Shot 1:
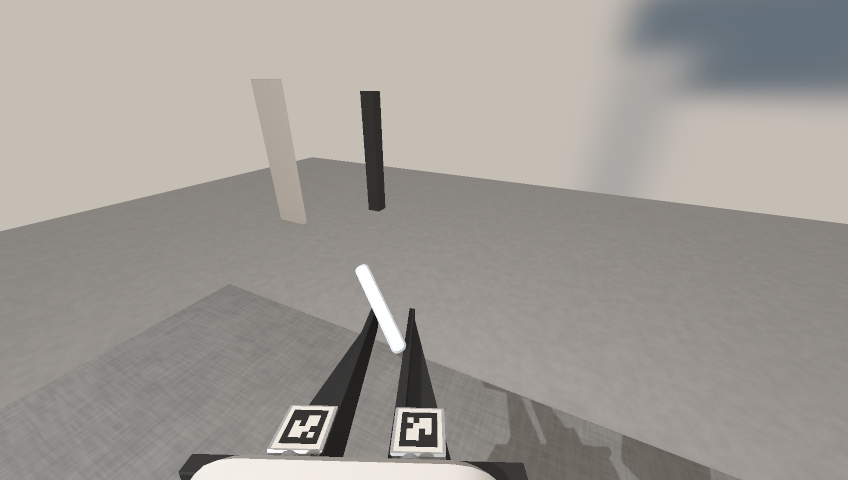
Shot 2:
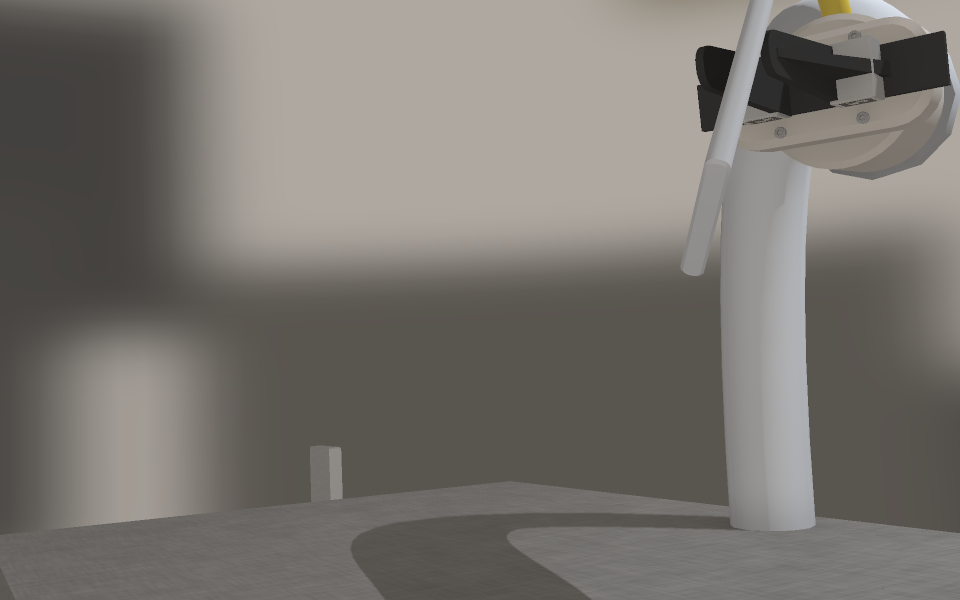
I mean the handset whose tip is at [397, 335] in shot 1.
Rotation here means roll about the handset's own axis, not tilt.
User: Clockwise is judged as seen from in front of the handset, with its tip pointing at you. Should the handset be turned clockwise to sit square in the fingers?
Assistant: No

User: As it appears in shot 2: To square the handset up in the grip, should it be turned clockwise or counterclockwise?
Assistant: Counterclockwise

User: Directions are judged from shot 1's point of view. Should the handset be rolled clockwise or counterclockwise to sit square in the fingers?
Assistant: Clockwise

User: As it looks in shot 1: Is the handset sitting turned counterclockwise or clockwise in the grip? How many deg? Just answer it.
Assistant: 29° counterclockwise
